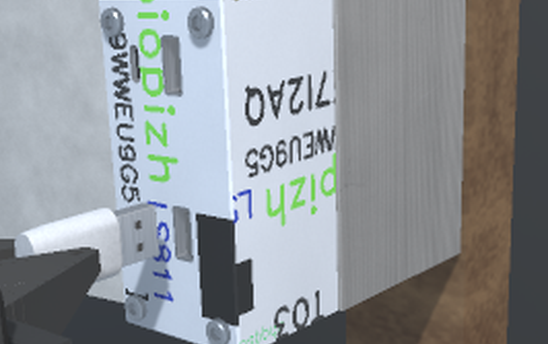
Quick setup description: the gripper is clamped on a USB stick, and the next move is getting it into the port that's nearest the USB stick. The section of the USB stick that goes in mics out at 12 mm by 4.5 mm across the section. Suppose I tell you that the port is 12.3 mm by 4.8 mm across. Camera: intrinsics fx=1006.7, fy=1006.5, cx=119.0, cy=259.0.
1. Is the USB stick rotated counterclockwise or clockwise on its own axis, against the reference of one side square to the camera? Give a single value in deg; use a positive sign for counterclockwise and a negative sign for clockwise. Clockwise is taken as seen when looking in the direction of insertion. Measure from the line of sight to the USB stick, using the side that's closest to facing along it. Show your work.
Across its tip, its midline runs from [149, 203] to [153, 253]
Square to the camera, that would run from [143, 203] to [159, 253]
So it's rolled about 21° clockwise
Answer: -21
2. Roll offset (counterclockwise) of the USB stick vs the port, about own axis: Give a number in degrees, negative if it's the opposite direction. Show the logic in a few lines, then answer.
Across its tip, its midline runs from [149, 203] to [153, 253]
Matched to the port, that would run from [149, 203] to [153, 253]
So it's rolled about 0°
Answer: 0
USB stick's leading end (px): [151, 228]
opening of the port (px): [182, 234]
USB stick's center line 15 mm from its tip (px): [100, 244]
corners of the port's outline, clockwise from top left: [173, 207], [188, 210], [191, 260], [177, 257]
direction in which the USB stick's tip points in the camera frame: [0.77, -0.25, 0.58]
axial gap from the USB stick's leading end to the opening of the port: 7.4 mm
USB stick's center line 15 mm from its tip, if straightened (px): [103, 245]
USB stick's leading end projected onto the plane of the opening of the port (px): [174, 220]
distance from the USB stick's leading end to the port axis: 3.8 mm
